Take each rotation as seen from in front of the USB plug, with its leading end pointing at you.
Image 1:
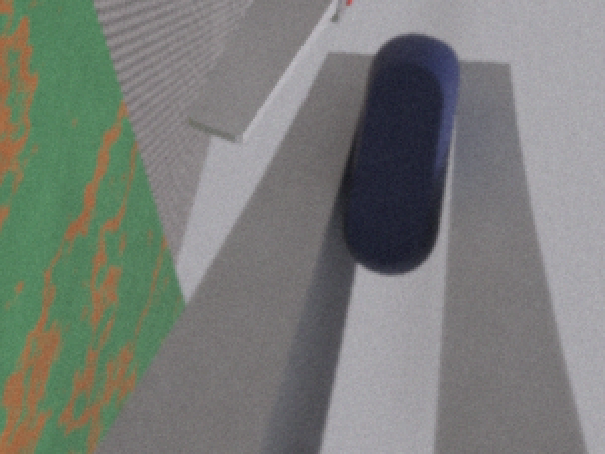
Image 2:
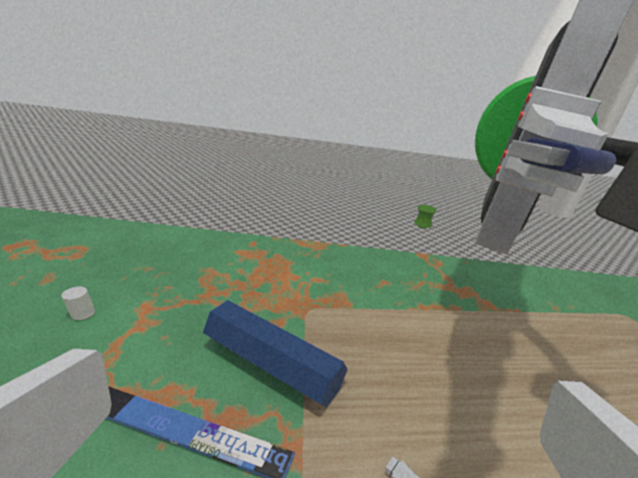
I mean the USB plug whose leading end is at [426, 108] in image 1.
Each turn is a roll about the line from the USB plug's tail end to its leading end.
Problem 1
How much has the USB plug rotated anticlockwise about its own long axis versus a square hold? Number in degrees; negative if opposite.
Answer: 4
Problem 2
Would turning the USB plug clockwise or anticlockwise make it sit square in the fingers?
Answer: clockwise
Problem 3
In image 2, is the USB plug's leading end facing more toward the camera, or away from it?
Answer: toward
